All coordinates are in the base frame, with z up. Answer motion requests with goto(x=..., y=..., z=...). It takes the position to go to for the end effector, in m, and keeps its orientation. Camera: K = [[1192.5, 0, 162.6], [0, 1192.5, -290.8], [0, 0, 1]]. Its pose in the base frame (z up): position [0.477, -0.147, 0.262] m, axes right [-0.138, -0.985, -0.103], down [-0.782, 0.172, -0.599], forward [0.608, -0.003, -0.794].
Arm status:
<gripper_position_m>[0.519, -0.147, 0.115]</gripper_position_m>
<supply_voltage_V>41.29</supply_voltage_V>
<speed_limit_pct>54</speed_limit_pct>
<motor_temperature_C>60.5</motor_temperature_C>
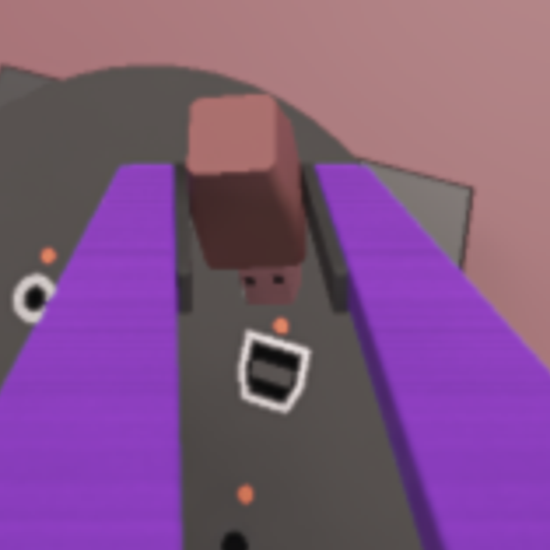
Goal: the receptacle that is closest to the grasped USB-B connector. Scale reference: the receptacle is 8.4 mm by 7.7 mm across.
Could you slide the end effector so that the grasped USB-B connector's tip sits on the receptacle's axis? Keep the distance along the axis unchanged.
goto(x=0.515, y=-0.145, z=0.115)
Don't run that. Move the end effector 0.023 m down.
goto(x=0.519, y=-0.147, z=0.092)
